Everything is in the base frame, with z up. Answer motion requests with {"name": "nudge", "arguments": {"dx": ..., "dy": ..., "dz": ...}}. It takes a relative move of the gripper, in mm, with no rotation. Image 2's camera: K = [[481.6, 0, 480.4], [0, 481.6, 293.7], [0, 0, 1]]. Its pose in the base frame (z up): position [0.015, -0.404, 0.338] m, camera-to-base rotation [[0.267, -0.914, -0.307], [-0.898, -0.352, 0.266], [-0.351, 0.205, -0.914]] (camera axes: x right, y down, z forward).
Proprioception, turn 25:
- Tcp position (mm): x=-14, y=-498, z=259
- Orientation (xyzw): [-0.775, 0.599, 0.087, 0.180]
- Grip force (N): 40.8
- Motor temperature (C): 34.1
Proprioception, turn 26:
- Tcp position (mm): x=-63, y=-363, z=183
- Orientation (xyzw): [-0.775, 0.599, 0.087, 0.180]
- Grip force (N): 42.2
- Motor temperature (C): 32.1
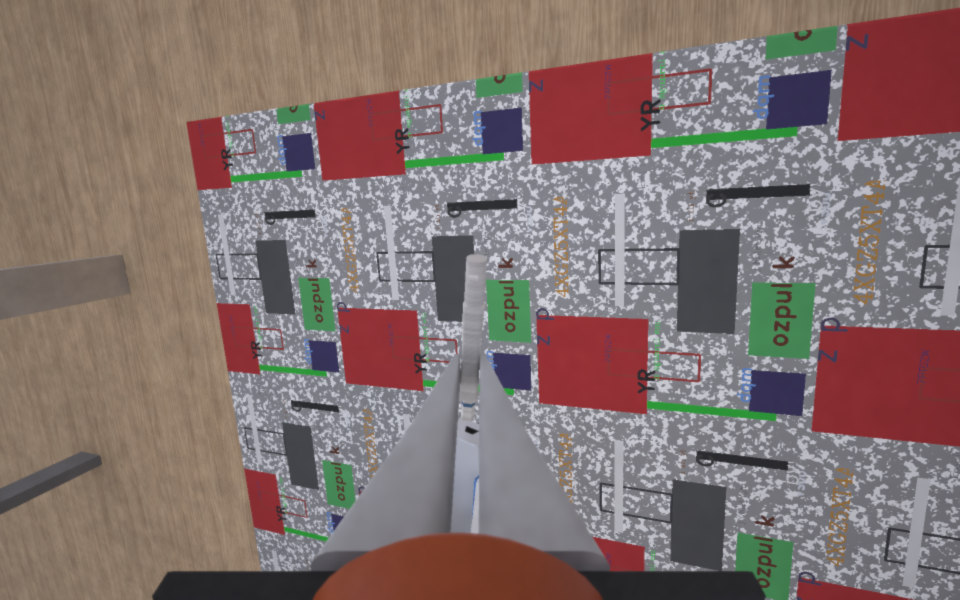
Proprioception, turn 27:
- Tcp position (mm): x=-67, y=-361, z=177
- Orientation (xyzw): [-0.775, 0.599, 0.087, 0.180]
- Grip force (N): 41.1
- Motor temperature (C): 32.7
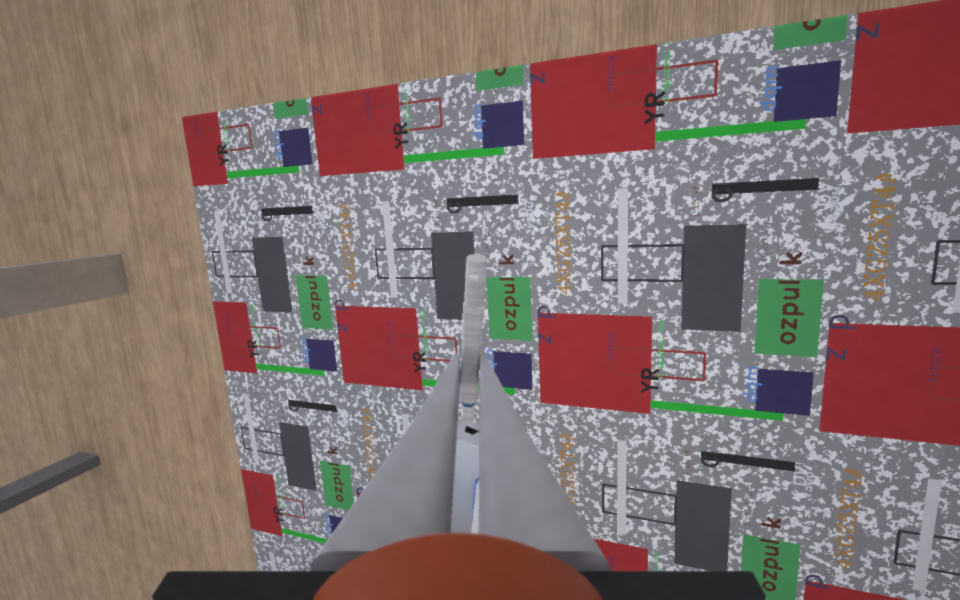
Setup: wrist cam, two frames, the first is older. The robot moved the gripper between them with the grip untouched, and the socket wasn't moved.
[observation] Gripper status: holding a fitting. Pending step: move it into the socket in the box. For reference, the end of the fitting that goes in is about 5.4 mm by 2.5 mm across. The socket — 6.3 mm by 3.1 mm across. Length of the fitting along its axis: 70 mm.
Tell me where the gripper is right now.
x=-67, y=-361, z=177
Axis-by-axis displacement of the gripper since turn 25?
x=-53, y=137, z=-82
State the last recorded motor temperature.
32.7 C
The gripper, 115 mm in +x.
{"name": "nudge", "arguments": {"dx": 115, "dy": 0, "dz": 0}}
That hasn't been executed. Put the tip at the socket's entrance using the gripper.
{"name": "nudge", "arguments": {"dx": -4, "dy": -3, "dz": 0}}
